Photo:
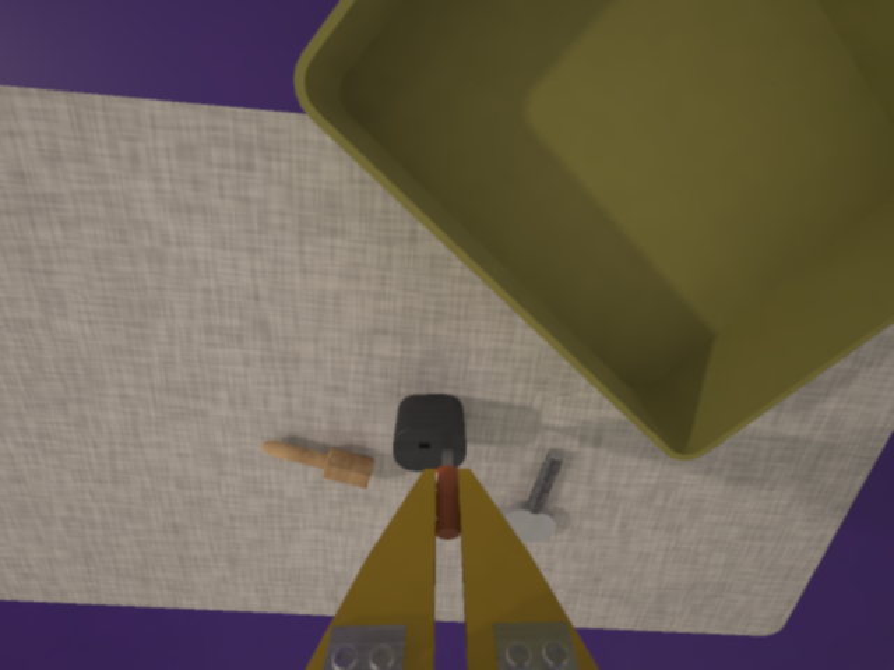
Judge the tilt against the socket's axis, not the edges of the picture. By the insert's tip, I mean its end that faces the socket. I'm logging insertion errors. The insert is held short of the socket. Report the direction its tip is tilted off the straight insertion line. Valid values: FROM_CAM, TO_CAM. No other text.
TO_CAM

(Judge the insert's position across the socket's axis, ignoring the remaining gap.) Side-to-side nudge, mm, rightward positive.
-9 mm

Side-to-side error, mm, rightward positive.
9 mm
